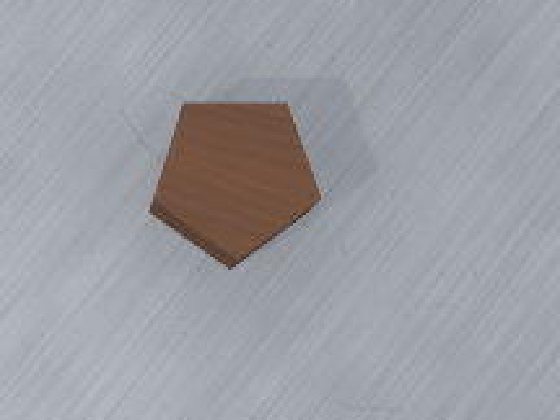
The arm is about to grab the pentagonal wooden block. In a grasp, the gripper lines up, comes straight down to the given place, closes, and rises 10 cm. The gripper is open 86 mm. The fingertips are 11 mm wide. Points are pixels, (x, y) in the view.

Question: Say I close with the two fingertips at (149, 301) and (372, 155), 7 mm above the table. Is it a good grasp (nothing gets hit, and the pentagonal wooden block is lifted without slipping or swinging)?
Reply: Yes.
